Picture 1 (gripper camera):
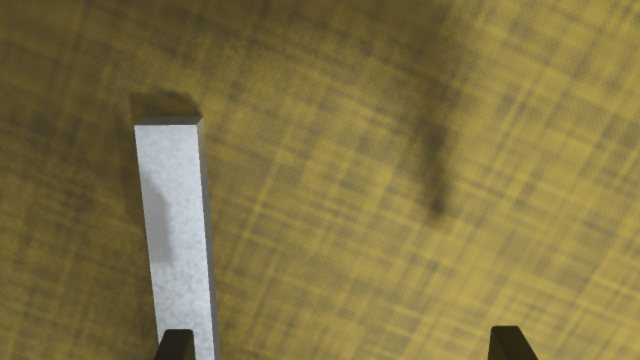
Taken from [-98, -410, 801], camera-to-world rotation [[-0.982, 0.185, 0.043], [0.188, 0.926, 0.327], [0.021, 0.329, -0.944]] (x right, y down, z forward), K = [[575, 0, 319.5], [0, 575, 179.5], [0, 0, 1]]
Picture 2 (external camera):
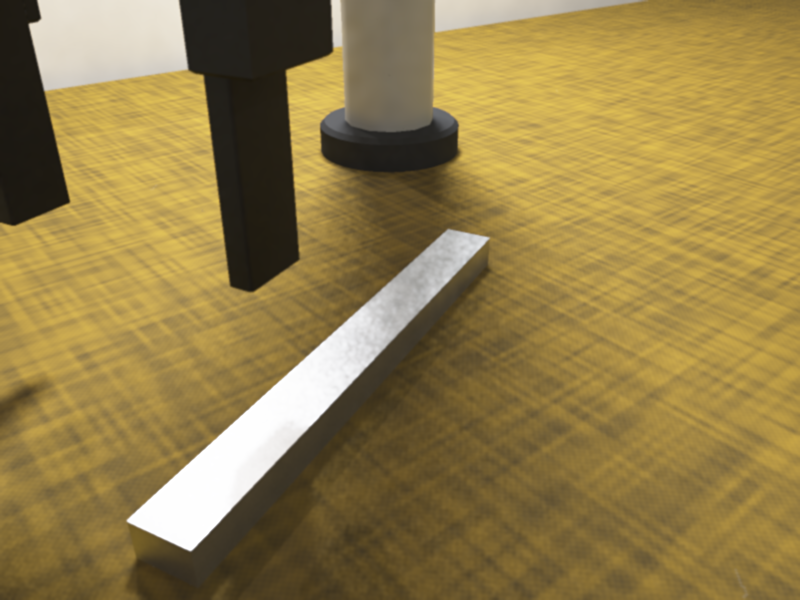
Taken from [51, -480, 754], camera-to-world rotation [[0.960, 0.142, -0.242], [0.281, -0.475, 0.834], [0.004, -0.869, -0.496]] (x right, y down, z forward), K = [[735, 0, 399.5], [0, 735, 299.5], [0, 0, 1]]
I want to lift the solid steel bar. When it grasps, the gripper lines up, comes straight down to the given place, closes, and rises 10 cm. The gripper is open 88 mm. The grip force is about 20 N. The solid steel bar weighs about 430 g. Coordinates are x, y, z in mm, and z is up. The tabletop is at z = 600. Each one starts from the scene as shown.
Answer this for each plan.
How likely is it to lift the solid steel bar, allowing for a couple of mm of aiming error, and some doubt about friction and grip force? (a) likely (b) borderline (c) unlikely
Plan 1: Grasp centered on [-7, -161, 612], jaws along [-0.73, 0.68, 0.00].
c
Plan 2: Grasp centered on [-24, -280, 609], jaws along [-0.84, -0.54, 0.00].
b
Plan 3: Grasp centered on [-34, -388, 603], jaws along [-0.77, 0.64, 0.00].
c
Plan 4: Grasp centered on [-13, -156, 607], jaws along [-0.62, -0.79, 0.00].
c
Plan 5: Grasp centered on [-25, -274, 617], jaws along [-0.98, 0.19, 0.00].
c
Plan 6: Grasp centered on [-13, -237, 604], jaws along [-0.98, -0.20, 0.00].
a
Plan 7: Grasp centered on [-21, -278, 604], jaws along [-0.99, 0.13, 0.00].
a
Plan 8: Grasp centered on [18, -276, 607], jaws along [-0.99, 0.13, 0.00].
c
